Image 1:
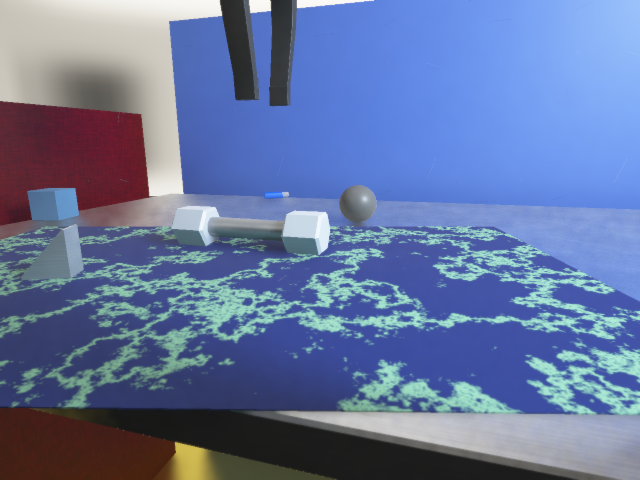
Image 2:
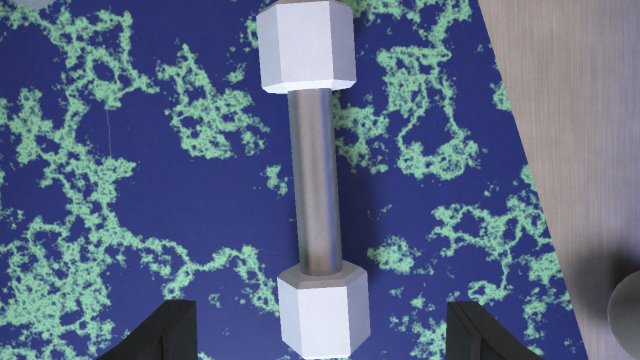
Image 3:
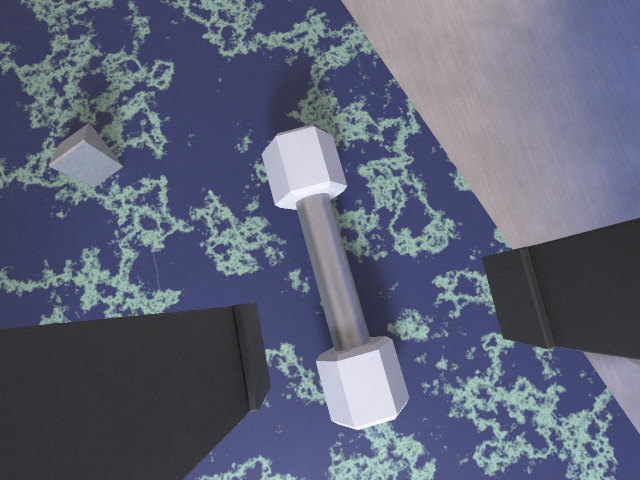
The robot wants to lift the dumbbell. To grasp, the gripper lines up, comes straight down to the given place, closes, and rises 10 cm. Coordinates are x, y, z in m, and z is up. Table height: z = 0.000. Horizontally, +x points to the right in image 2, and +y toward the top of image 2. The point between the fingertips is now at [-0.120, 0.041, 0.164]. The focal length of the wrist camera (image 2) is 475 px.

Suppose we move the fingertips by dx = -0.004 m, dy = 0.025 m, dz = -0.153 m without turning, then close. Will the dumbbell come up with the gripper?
Yes.

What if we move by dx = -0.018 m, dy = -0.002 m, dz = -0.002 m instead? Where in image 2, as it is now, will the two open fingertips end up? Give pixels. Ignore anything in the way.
[132, 345] and [374, 346]

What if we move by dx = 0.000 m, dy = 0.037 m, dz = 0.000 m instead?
[193, 203] and [449, 205]

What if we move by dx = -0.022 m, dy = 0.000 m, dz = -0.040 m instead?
[164, 288] and [351, 289]

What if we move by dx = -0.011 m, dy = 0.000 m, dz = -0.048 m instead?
[201, 281] and [380, 282]

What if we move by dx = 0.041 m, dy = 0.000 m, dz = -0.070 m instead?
[341, 263] and [500, 263]
